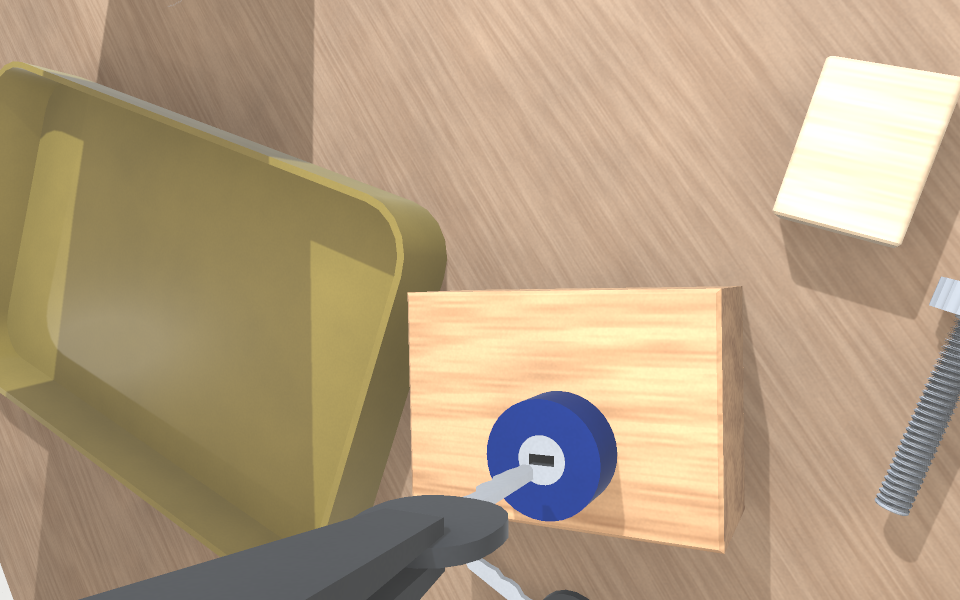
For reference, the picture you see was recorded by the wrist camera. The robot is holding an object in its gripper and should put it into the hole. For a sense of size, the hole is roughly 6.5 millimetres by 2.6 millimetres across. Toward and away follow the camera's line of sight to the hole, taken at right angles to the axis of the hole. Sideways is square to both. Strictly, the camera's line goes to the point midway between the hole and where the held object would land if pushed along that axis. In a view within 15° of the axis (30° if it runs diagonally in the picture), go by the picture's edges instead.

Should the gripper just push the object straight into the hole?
Yes. It's lined up and straight, so guide it straight in.
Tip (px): (526, 469)
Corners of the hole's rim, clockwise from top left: (528, 453), (553, 456), (554, 467), (529, 464)
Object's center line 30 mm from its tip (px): (462, 507)
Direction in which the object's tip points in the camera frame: [0.47, -0.04, 0.88]
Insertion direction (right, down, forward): [0.46, -0.03, 0.89]
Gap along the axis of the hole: 9.2 mm
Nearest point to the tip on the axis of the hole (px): (525, 469)
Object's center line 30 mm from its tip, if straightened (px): (462, 507)
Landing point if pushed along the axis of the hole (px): (541, 460)
